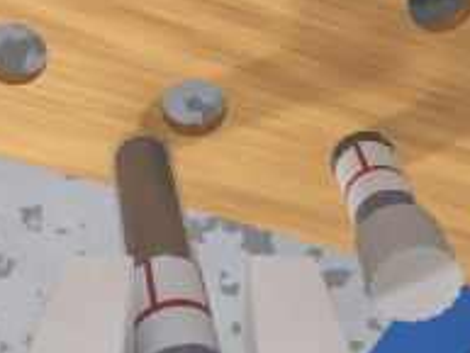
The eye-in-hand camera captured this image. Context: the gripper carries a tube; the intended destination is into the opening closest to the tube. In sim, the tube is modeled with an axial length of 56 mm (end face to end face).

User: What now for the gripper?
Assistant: Tilt the tube's tail end 8.3 degrees to the left and 7.5 degrees nearer to the camera, pivoting on its tip. Shift the tube 9.1 mm to the right and 5.5 mm nearer to the camera. Then slide it straight in.
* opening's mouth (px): [194, 108]
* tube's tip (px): [139, 152]
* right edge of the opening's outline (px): [227, 108]
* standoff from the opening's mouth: 4.6 mm
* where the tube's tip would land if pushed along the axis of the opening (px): [140, 137]
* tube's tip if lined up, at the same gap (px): [195, 122]
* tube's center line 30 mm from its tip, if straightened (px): [133, 278]
